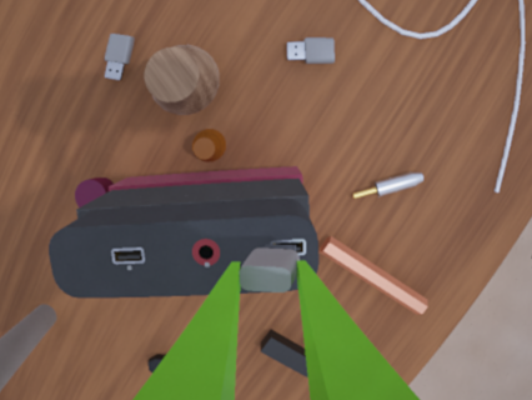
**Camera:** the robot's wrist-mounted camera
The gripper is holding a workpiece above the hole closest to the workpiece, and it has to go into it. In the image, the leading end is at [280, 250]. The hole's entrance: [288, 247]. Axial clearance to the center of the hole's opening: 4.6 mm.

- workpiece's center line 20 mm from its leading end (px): [271, 267]
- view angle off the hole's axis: 17.3°
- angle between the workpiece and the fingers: 14.1°
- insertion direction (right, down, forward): [-0.01, -0.22, 0.98]
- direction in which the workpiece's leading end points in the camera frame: [0.19, -0.23, 0.95]
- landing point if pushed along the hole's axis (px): [280, 246]

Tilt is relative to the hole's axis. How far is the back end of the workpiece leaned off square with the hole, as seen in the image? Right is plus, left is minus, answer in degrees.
-11.6°

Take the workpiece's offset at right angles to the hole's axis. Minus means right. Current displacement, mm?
3.1 mm

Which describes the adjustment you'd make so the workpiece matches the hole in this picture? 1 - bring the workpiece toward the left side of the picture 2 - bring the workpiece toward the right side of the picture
2

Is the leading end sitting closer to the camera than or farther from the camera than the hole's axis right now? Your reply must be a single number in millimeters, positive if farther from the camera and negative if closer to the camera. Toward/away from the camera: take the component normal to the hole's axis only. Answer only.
-1.1

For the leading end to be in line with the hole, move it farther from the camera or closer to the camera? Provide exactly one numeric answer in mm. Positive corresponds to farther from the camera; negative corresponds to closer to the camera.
1.1
